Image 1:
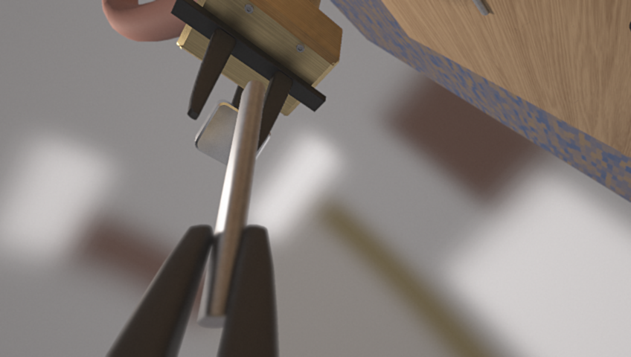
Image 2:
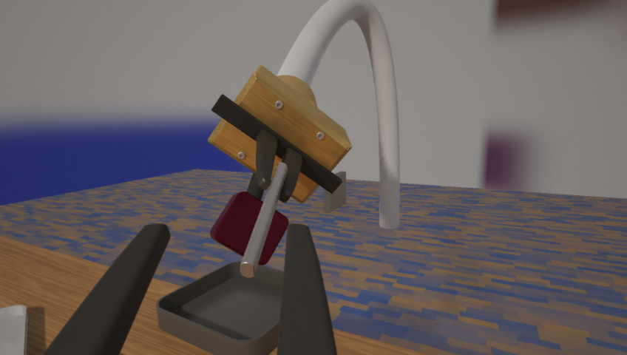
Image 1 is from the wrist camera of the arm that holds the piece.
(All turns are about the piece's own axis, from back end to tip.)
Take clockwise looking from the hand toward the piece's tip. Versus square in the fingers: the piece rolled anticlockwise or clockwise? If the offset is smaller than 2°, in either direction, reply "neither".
Clockwise
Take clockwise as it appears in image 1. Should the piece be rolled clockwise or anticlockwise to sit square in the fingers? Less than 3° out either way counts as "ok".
Anticlockwise
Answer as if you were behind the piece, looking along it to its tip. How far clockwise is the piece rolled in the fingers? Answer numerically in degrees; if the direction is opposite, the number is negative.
32
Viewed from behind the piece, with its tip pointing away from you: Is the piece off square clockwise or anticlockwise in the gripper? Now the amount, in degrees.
Clockwise, 32°
